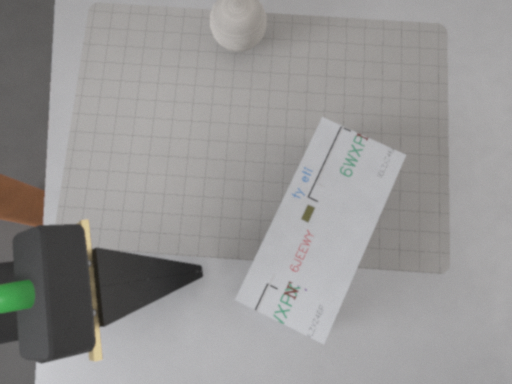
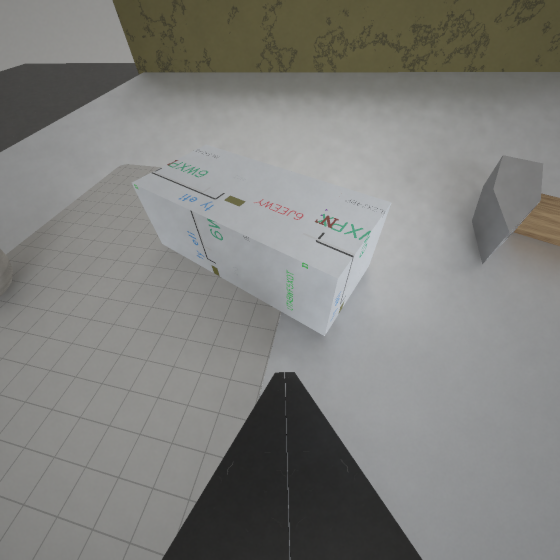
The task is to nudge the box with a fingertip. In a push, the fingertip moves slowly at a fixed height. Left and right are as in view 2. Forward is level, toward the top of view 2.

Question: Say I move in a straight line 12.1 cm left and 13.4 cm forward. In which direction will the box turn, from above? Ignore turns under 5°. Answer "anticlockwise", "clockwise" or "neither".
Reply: neither
